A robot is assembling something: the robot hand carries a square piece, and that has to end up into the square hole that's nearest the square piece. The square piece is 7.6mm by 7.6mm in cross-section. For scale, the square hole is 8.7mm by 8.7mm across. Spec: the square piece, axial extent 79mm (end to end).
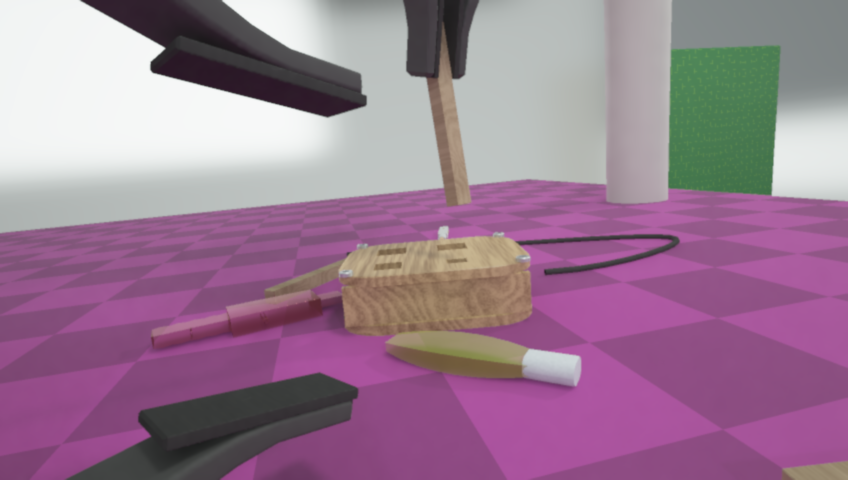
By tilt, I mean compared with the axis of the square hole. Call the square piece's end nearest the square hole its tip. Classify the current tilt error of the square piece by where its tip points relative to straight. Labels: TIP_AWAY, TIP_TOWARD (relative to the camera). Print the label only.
TIP_TOWARD
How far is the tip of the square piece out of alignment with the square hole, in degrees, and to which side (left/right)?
5.0 degrees, right
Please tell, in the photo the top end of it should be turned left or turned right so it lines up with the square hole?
right
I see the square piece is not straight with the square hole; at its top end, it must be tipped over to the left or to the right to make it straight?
It must be tipped to the right.
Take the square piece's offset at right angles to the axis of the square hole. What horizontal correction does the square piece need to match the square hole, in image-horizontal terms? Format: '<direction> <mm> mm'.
left 2.7 mm
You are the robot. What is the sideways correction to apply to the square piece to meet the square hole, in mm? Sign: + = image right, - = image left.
-2.7 mm
